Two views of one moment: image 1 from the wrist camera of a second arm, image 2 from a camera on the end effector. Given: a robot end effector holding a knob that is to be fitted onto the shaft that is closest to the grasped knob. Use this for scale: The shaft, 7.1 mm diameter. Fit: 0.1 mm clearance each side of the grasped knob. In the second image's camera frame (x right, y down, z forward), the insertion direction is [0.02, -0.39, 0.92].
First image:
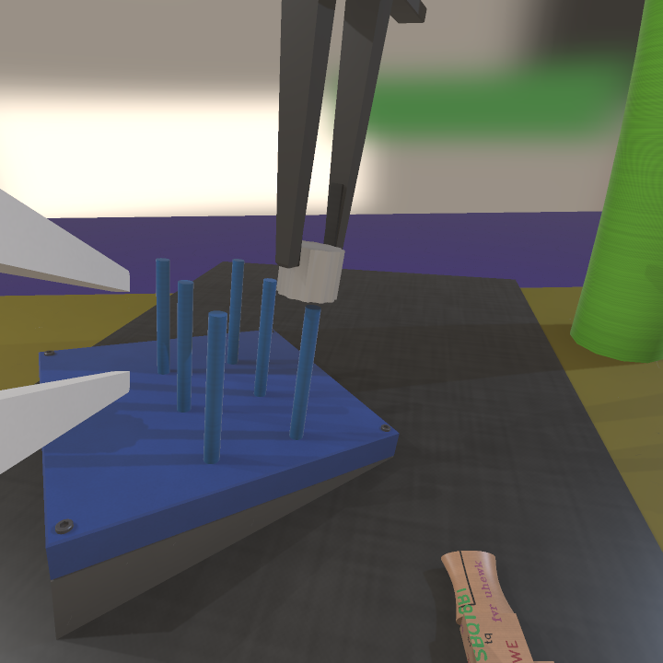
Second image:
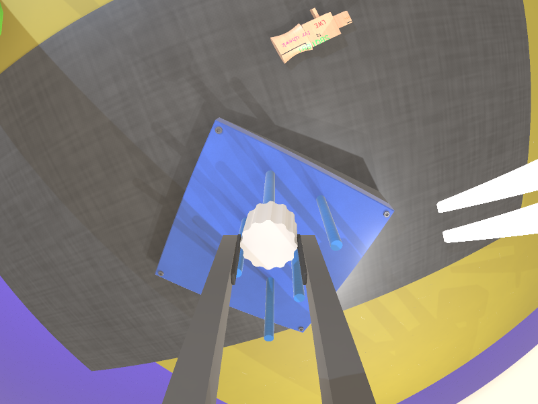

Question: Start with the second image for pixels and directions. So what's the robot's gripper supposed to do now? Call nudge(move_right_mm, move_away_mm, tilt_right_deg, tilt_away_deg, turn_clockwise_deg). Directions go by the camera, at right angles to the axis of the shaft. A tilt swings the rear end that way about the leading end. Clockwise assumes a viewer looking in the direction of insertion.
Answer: nudge(-1.8, -3.2, 3, 0, 0)
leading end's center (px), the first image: (306, 294)
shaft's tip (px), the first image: (313, 307)
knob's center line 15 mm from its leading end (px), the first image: (311, 260)
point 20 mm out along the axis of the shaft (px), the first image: (319, 263)
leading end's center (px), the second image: (271, 224)
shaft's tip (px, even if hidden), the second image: (268, 214)
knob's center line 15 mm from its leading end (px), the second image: (269, 239)
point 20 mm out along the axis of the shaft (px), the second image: (267, 232)
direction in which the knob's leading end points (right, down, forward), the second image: [0.07, -0.39, 0.92]
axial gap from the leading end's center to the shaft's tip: 5.5 mm
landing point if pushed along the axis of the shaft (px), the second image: (271, 220)
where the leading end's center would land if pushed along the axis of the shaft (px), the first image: (305, 306)

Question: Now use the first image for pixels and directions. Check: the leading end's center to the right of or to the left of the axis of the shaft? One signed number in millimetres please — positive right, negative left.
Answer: -3.6

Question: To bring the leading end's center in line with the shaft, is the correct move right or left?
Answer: right
